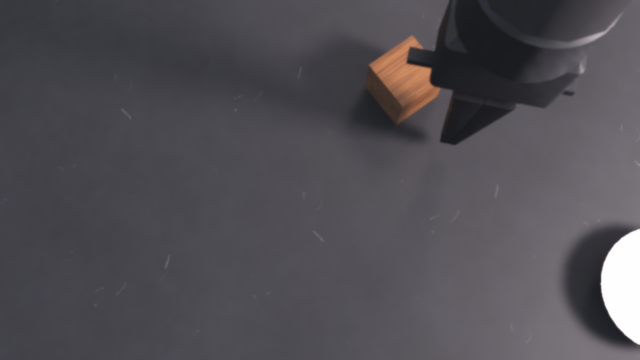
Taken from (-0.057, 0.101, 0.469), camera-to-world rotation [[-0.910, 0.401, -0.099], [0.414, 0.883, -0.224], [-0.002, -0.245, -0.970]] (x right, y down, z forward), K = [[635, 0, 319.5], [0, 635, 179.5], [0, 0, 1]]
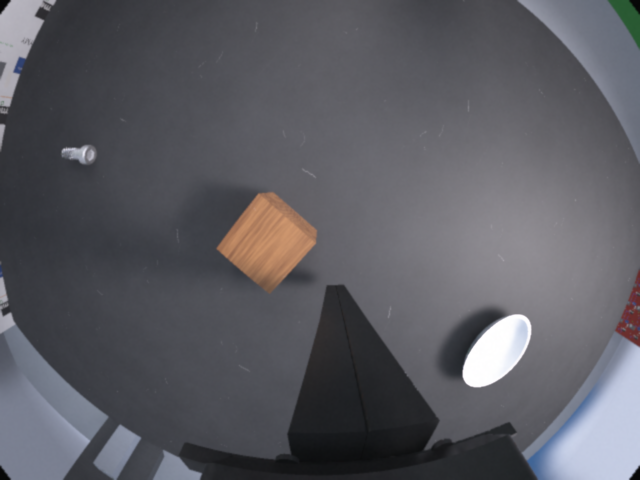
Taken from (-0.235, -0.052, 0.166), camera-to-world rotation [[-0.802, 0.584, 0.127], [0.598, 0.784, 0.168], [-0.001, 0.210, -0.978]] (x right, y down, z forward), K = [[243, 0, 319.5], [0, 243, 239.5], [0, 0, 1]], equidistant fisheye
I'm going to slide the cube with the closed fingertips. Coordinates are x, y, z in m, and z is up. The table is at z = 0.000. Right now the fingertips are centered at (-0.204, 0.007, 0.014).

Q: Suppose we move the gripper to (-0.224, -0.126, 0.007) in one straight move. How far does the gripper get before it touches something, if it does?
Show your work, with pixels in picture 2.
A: Path of the gripper's tip: (335, 289) to (241, 115)
Height above the table: 0.014 m to 0.007 m
After 0.027 m, a finger hits the cube at (302, 256).
Answer: About 0.027 m

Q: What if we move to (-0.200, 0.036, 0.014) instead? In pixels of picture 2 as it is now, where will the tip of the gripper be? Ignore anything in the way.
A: (353, 321)
